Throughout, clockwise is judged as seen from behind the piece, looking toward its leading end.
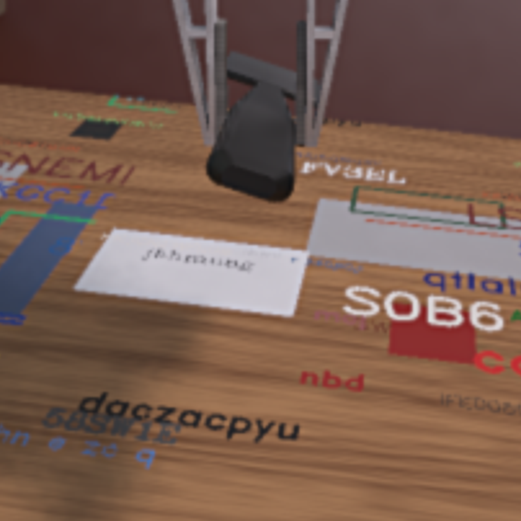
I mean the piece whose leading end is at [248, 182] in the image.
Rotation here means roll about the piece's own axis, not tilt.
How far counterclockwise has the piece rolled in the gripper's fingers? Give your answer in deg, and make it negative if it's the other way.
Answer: +18
